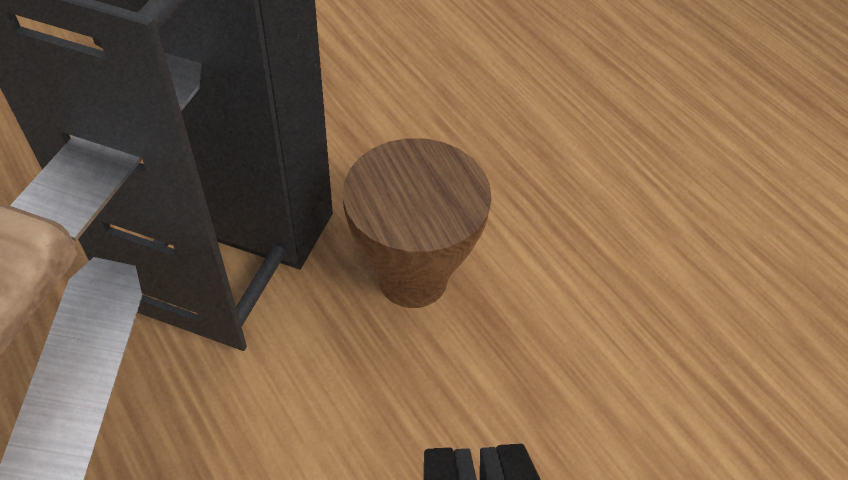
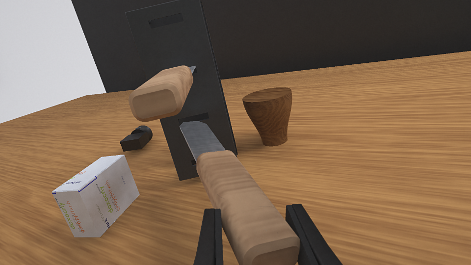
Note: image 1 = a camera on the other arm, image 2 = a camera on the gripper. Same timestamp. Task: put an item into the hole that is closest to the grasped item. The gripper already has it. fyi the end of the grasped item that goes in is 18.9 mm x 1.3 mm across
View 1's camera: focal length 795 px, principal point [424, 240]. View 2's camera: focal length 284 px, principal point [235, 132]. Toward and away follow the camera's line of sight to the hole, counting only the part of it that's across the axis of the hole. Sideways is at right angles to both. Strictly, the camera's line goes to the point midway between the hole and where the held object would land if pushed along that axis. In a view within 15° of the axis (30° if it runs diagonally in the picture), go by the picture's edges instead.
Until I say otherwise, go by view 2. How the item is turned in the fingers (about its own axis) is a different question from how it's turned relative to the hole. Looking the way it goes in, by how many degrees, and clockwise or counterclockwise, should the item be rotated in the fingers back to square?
It should be rotated 3° counterclockwise back to square.
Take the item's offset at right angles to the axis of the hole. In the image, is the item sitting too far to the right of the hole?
No
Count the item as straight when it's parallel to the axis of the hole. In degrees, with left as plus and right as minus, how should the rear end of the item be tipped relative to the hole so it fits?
+16°
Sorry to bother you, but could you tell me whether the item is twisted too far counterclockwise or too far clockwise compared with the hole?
Clockwise
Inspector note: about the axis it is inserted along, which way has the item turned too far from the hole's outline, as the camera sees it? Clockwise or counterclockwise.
clockwise
